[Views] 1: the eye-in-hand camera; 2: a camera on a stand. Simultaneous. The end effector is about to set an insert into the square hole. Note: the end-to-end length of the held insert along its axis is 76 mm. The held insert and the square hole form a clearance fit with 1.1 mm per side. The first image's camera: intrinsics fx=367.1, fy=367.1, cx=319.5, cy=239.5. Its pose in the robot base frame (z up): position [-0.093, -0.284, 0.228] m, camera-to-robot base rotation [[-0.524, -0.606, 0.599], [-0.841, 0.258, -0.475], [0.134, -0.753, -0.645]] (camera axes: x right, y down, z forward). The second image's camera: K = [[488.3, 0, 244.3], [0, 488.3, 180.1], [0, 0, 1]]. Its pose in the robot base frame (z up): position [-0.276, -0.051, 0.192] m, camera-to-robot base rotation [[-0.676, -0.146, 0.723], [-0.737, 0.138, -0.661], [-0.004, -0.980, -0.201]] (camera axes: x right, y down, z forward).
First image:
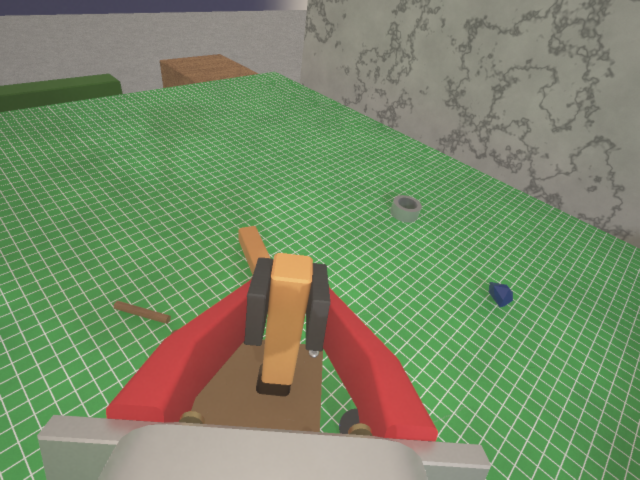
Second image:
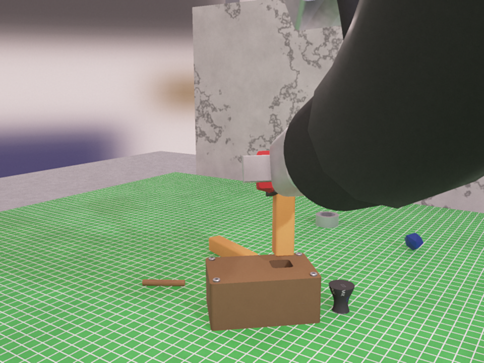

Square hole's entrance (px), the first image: (274, 379)
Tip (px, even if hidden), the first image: (278, 370)
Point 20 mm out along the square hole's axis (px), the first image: (276, 359)
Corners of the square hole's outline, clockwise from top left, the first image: (260, 362), (292, 365), (289, 397), (254, 393)
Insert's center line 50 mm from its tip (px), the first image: (286, 308)
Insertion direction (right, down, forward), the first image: [-0.13, 0.75, 0.64]
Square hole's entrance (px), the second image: (281, 263)
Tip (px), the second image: (282, 253)
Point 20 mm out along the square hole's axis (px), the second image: (281, 241)
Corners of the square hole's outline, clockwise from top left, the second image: (268, 260), (289, 259), (294, 267), (272, 268)
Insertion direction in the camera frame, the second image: [0.00, 0.98, 0.20]
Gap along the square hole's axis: 9 mm
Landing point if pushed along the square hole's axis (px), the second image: (282, 263)
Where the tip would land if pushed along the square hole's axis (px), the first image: (277, 379)
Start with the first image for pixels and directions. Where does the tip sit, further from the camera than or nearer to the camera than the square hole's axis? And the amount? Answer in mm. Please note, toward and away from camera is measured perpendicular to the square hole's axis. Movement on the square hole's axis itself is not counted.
0 mm
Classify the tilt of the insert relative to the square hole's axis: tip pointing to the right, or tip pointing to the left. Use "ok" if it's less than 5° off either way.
ok
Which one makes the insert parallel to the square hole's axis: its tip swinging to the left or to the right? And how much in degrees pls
Right, 1°
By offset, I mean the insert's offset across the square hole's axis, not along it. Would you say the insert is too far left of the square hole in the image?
No
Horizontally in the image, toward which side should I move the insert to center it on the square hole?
The left.
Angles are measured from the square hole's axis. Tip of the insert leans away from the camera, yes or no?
No
